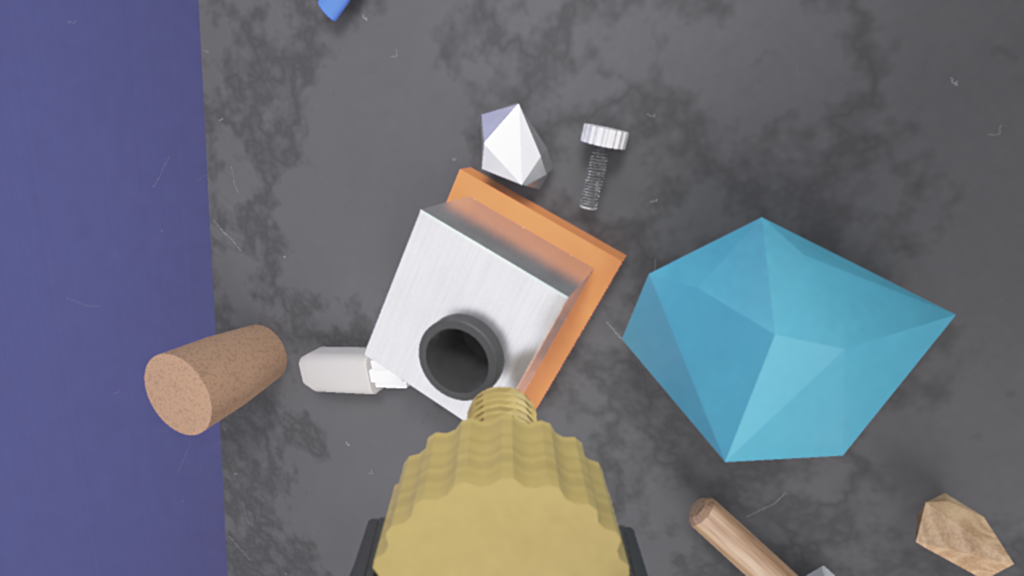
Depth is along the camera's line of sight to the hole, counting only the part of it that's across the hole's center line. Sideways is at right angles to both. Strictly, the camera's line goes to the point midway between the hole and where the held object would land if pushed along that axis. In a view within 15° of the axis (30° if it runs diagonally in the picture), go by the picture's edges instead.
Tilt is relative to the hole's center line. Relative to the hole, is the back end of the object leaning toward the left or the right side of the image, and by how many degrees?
Toward the right side, 18.3 degrees
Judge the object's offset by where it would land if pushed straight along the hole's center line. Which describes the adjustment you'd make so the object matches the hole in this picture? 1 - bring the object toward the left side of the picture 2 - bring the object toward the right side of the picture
1
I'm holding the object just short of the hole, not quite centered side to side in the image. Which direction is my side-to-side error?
Rightward.
